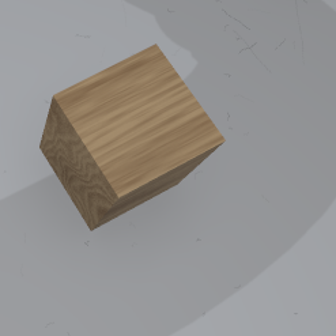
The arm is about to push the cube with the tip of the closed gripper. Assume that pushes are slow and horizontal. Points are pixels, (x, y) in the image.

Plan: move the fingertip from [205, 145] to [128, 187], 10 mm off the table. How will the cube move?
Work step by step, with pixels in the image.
In the image, it goes mostly left.
The center of mass is at [121, 144]. Projected to the push's height, it's at [111, 158].
The push's line passes below the center of mass.
Pushing left, below the center of mass, turns it clockwise.
Answer: It slides, and turns clockwise by about 40° (seen from above).
